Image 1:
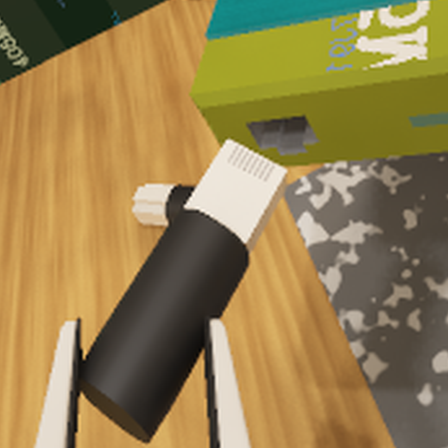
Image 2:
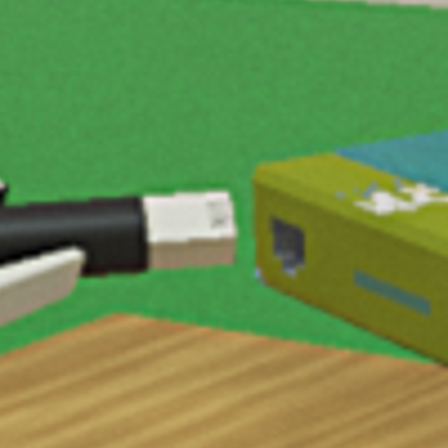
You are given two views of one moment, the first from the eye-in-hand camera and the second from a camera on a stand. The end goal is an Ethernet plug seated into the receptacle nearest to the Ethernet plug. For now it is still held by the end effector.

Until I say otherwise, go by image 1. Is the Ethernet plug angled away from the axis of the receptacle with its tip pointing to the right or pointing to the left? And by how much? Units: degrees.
Right, 17°
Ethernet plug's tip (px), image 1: [257, 163]
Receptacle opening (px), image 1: [281, 132]
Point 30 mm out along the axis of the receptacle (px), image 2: [132, 268]
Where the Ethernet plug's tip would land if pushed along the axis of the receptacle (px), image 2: [283, 219]
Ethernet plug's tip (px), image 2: [231, 227]

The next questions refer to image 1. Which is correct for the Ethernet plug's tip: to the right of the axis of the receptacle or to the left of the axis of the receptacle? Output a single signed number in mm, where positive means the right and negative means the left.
-3.3

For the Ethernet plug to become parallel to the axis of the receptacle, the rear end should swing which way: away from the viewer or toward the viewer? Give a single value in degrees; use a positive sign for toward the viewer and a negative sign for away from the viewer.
10

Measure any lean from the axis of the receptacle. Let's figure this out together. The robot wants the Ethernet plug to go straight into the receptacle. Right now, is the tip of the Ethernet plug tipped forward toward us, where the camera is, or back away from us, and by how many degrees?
Forward toward us, 10 degrees.

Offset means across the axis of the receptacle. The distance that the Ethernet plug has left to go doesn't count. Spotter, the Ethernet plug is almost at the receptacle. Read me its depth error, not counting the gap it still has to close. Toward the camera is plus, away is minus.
+2.5 mm

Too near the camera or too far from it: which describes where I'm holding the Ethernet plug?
Too near the camera.
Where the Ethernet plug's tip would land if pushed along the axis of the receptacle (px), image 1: [266, 119]
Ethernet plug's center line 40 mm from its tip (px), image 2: [3, 244]

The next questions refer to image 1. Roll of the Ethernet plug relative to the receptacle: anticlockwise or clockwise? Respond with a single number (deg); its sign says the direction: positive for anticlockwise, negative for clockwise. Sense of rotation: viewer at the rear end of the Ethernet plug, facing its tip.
-27
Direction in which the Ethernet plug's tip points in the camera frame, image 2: [1.00, -0.07, -0.04]
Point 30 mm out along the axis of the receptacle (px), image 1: [253, 282]
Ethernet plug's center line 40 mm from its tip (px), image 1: [127, 381]
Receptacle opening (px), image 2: [288, 242]

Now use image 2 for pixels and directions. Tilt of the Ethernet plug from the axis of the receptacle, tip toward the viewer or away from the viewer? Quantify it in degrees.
Toward, 19°

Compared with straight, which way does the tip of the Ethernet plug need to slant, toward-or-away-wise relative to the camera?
Away from the camera
